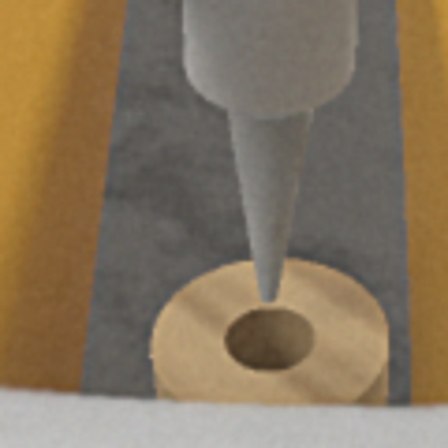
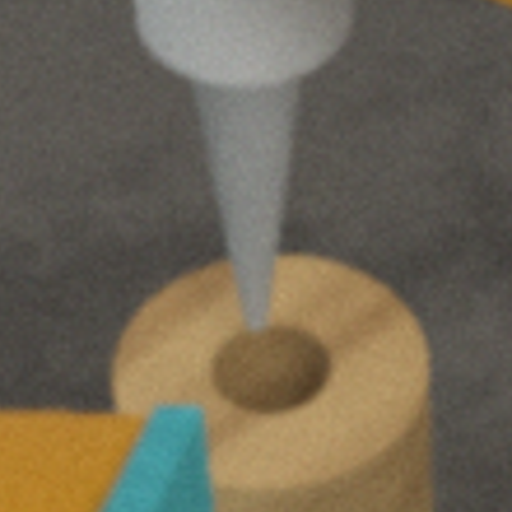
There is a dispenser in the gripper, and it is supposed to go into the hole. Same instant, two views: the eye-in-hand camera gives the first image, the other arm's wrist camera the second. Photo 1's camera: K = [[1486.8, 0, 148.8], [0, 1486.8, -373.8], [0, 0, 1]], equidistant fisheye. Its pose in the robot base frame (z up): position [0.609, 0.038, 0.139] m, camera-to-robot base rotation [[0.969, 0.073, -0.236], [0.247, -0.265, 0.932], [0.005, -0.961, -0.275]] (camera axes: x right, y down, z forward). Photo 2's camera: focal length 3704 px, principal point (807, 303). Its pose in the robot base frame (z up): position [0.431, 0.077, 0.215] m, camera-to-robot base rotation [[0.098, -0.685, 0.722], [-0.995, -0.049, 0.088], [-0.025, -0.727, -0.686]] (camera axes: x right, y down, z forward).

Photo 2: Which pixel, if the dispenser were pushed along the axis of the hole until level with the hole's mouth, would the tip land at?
(259, 368)
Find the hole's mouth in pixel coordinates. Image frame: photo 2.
(271, 368)
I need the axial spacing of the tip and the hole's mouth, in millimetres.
4.5
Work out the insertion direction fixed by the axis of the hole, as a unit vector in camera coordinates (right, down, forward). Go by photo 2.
[-0.06, 0.68, 0.74]
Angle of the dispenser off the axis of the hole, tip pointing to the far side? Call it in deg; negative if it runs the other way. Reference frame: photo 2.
-2.0
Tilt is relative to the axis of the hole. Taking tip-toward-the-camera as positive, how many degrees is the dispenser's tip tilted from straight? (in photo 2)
2.0 degrees
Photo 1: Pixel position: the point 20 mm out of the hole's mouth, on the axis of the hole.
(262, 165)
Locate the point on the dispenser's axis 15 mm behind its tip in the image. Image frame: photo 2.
(249, 147)
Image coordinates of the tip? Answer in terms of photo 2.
(255, 321)
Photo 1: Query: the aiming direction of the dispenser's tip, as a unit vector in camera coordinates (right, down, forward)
[0.04, 0.93, 0.37]
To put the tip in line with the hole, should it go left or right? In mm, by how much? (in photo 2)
0.7 mm right
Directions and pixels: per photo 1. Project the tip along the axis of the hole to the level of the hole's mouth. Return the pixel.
(270, 332)
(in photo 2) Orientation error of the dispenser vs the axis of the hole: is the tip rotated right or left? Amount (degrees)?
1.7° left
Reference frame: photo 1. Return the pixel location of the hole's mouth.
(270, 339)
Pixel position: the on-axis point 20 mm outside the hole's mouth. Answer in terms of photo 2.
(254, 148)
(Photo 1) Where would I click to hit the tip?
(268, 297)
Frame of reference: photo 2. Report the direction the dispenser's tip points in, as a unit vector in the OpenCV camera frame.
[-0.08, 0.70, 0.71]
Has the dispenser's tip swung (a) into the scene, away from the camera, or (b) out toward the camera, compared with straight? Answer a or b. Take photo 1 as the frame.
a
